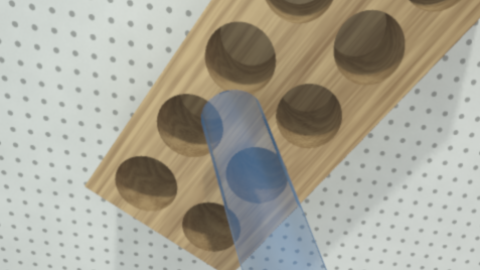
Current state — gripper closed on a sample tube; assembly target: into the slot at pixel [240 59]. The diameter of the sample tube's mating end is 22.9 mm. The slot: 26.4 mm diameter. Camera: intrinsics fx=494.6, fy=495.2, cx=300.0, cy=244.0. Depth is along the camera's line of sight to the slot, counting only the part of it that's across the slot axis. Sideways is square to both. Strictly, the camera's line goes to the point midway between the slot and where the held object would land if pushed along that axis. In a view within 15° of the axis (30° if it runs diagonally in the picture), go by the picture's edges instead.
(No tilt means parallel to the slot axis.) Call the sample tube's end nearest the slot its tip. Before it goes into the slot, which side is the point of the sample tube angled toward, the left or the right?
It's angled toward the left.
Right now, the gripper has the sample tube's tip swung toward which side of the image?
Left
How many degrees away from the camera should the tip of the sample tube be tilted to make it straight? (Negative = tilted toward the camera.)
10°
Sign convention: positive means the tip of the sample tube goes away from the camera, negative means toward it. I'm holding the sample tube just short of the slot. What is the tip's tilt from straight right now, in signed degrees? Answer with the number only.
-10
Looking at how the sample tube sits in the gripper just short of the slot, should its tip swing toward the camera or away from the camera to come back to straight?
Its tip should swing 10° away from the camera.
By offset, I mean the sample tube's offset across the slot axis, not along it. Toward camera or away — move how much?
17 mm toward the camera.
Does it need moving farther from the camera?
No.
